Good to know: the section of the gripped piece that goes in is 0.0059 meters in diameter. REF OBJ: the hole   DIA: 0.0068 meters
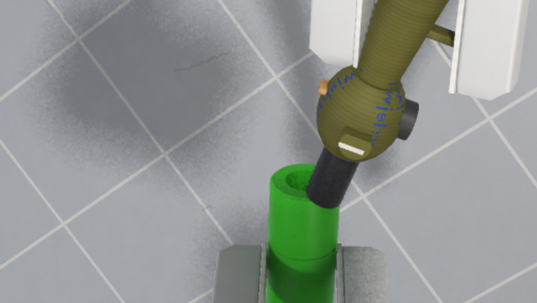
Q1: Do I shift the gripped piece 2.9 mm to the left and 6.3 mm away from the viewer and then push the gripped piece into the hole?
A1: No. Swing the gripped piece's rear end 17 deg to the left and 6 deg away from the viewer, pivoting on its tip. Then make that move, and guide it straight in.
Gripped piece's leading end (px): (323, 196)
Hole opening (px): (305, 180)
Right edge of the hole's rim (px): (326, 181)
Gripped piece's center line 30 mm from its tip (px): (395, 34)
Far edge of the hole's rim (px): (306, 169)
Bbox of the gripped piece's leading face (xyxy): [305, 183, 340, 209]
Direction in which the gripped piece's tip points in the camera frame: [-0.33, 0.85, 0.42]
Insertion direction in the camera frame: [-0.05, 0.94, 0.33]
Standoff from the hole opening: 1.0 mm
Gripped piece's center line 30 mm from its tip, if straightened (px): (333, 13)
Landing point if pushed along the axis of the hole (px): (322, 201)
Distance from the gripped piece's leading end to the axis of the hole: 7.0 mm
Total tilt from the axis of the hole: 18 deg
